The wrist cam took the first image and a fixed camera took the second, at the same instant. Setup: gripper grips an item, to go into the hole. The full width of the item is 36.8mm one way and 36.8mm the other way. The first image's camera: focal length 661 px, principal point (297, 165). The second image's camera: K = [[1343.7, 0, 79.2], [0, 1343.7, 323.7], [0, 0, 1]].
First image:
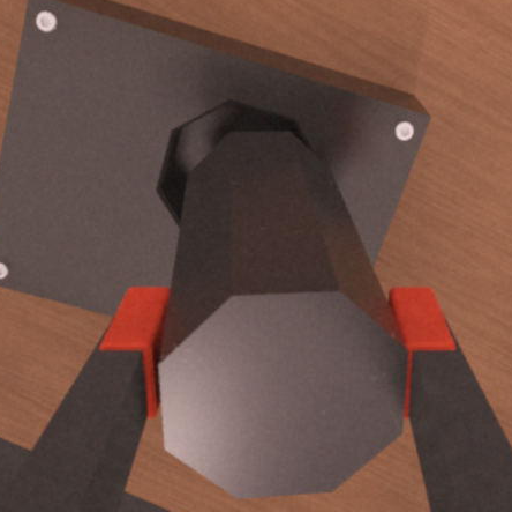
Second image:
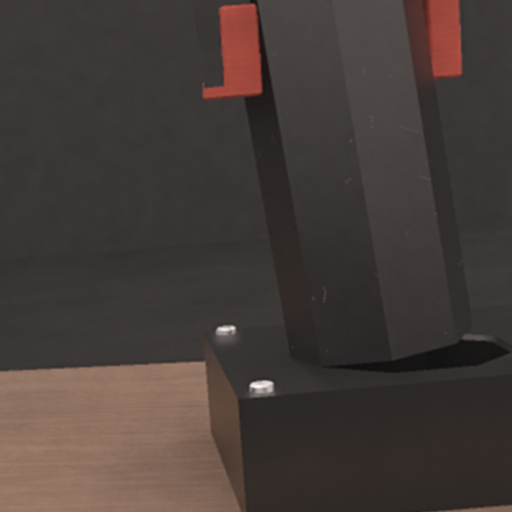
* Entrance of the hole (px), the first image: (240, 183)
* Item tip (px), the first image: (260, 199)
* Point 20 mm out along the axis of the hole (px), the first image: (233, 212)
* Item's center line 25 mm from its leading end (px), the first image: (265, 241)
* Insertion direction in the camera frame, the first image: [0.00, -0.31, 0.95]
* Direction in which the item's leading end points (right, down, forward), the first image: [-0.10, -0.34, 0.94]
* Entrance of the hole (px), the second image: (411, 351)
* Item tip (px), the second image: (381, 342)
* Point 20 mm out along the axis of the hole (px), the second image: (406, 260)
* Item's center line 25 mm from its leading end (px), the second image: (362, 230)
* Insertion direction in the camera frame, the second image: [0.09, 0.98, 0.16]
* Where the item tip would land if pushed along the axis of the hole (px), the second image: (381, 352)
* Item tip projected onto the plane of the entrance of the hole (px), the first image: (260, 196)
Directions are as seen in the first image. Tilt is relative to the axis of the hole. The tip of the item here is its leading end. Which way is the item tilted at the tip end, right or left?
Left
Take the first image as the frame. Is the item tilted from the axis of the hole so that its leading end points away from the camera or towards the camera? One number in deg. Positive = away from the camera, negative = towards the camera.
-1
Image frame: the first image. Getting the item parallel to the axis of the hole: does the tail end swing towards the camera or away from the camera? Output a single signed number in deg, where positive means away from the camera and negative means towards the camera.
-1
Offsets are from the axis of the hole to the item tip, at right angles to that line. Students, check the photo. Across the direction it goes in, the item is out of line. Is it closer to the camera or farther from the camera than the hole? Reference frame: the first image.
Farther
